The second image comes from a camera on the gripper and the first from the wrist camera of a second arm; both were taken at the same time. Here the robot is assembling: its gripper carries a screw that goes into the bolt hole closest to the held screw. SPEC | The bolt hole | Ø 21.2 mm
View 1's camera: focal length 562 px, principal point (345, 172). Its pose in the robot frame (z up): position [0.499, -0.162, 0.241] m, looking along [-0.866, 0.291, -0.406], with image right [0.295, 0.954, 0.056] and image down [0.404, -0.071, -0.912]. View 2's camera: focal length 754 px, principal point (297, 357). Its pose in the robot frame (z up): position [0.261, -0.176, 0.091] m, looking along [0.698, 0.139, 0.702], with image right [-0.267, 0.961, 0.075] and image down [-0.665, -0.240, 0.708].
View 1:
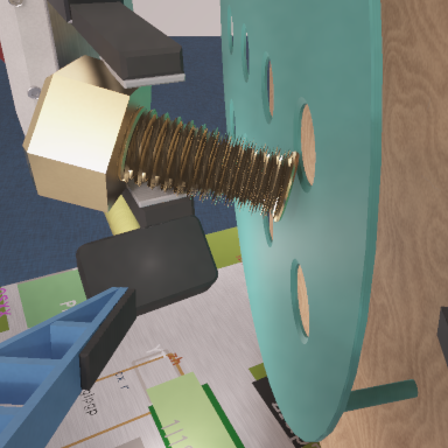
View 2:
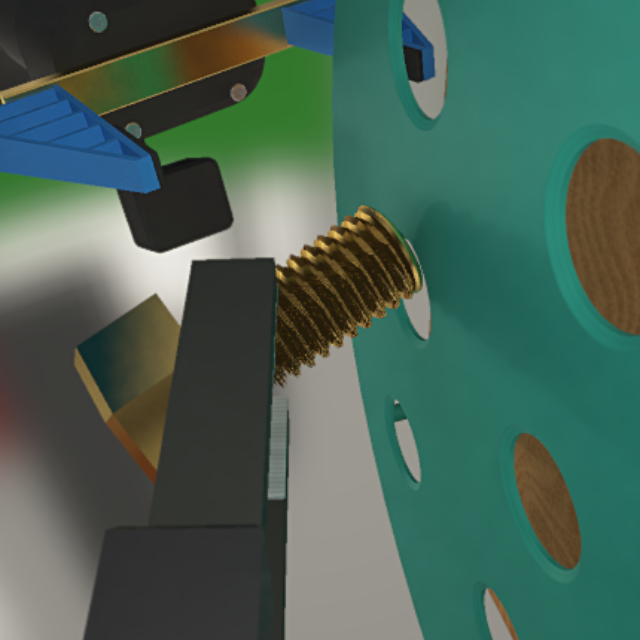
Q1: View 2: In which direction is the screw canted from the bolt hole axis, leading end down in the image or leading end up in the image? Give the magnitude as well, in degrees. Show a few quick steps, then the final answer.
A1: Leading end at (392, 247)
50 mm back along its center line: (171, 401)
If it were straight, that would be at (128, 309)
The difference has a component of 100.2 px down in the image
At about 5.57 px/mm, that's 100.2 / 5.57 = 18.0 mm
Its rear end leans asin(18.0 / 50) = 21° that way, so its leading end points up in the image
Answer: 21 deg up
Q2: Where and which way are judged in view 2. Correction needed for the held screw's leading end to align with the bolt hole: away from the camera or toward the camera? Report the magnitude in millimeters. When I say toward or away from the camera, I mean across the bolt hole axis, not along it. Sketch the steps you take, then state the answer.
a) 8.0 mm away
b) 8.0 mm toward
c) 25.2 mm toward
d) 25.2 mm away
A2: View 2: leading end at (392, 247), bolt hole at (407, 290)
View 1: leading end at (289, 187), bolt hole at (303, 145)
Let g be the gap along the axis, d the offset away from view 2's camera, and s the offset downward in view 2
s ≈ -8.7 mm
In view 2 it looks 0.8 mm out along the axis: 0.96 g + 0.3 d + 0.01 s = 0.8
In view 1 it looks 4.4 mm out along the axis: 0.97 g - 0.21 d + 0.07 s = 4.4
Solving: g = 3.4 mm, d = -8.0 mm
Answer: a
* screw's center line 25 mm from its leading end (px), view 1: (194, 160)
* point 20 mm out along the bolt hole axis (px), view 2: (311, 313)
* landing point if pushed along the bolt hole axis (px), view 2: (409, 243)
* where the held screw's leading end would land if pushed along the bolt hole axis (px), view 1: (301, 186)
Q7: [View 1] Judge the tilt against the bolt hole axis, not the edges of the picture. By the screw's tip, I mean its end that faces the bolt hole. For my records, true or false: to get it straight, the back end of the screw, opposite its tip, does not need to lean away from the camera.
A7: True
